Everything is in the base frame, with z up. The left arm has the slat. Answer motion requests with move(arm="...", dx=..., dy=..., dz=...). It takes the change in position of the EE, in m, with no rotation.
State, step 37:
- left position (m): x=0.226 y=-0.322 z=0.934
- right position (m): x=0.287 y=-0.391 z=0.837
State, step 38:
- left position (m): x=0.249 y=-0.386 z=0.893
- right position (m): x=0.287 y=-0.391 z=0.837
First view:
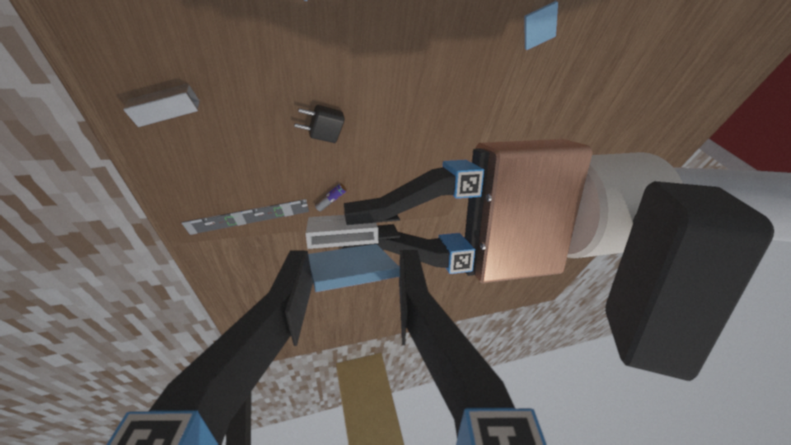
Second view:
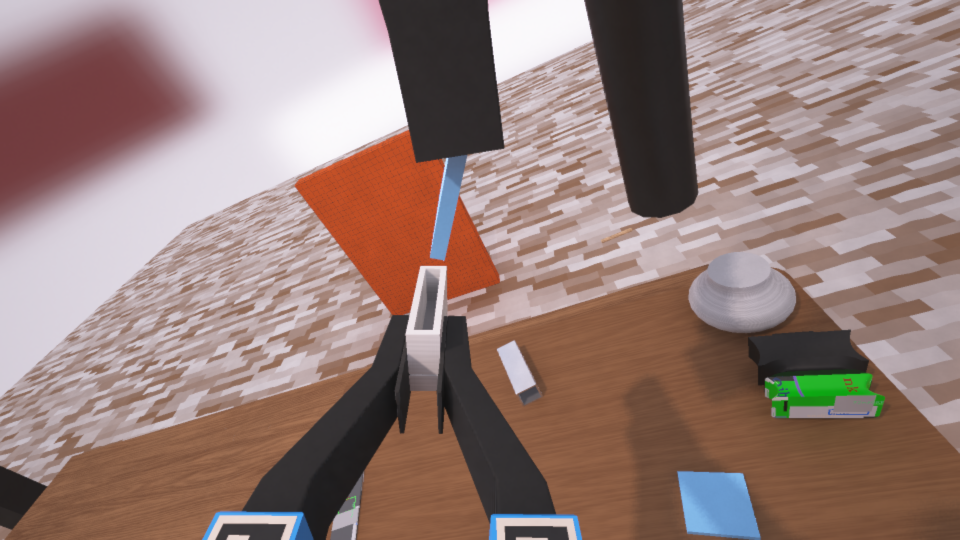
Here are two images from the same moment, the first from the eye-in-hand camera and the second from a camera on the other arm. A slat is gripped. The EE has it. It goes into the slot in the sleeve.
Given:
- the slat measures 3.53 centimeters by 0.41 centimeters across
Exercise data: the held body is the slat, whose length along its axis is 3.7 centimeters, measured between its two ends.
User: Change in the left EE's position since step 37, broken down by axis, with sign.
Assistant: x=0.023 y=-0.064 z=-0.041

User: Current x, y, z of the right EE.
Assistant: x=0.287 y=-0.391 z=0.837
